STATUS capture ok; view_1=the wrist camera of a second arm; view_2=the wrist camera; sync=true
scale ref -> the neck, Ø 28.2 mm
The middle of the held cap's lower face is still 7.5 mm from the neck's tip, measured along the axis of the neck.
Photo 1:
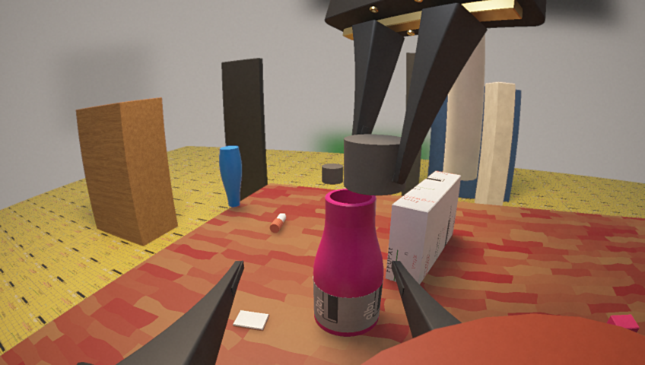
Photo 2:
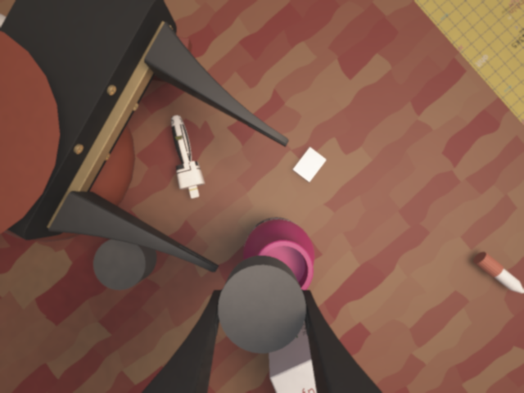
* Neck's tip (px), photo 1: (350, 196)
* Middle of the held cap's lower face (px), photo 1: (374, 185)
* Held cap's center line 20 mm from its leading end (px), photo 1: (376, 148)
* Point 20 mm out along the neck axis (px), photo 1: (351, 160)
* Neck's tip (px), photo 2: (283, 270)
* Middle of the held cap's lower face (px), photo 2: (261, 292)
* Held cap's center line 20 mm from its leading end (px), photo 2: (261, 305)
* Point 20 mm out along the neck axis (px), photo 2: (286, 279)
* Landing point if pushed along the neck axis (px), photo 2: (261, 288)
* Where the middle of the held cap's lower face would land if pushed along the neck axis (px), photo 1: (374, 198)

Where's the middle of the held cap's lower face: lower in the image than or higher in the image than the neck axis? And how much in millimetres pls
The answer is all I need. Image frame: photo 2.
Lower, 8.2 mm

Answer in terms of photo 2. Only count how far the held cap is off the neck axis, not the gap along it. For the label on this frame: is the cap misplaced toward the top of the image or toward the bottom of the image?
Bottom

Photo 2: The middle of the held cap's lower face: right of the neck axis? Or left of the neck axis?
Left

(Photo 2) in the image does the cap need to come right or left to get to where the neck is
right

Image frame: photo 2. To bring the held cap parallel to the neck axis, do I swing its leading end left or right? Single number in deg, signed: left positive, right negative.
0.0
